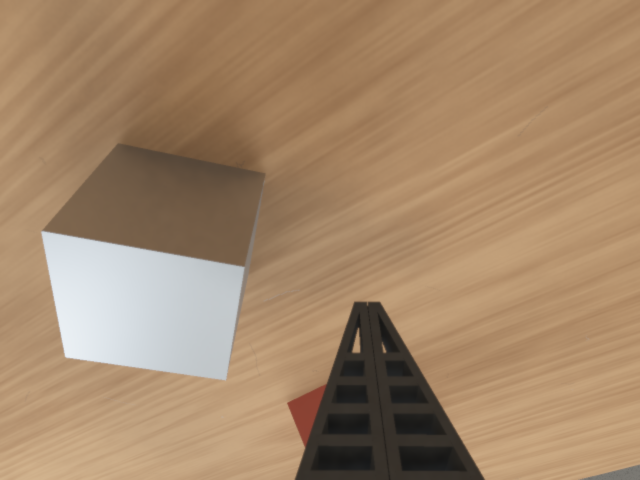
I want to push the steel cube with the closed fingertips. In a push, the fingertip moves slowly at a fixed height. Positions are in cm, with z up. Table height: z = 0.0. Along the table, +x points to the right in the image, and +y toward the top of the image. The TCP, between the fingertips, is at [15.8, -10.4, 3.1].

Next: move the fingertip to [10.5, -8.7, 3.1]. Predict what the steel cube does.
It slides, and turns counterclockwise by about 30° (seen from above).

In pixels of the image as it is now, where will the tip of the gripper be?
[153, 256]

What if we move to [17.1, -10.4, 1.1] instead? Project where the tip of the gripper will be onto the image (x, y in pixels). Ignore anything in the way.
[404, 260]

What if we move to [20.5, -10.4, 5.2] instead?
[578, 376]
